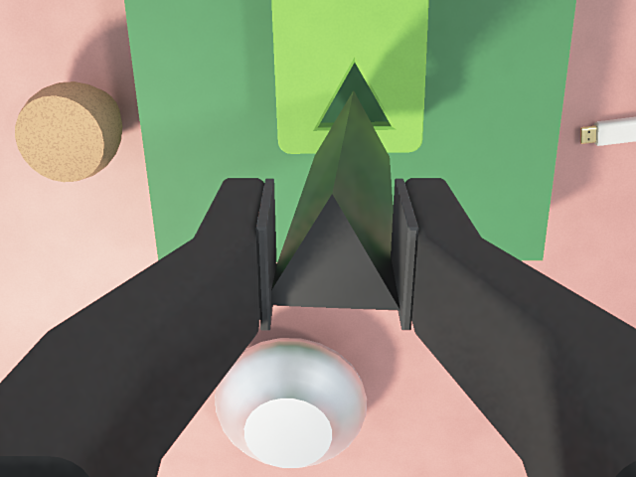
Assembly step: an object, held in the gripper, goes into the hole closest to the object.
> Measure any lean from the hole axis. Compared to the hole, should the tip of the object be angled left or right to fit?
Left.

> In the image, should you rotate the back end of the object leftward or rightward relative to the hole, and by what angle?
Rightward, 3°

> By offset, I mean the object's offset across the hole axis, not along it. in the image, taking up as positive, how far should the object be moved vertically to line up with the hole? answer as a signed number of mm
+6.0 mm

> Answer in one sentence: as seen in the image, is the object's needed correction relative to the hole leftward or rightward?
Its needed correction is rightward.

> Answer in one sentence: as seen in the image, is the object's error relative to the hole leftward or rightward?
Its error is leftward.

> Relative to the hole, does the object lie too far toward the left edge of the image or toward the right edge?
It lies too far toward the left edge.

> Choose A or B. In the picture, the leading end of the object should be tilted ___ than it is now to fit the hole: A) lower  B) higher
B

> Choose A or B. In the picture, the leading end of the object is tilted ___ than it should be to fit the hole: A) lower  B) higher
A

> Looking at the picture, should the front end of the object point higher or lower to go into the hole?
higher
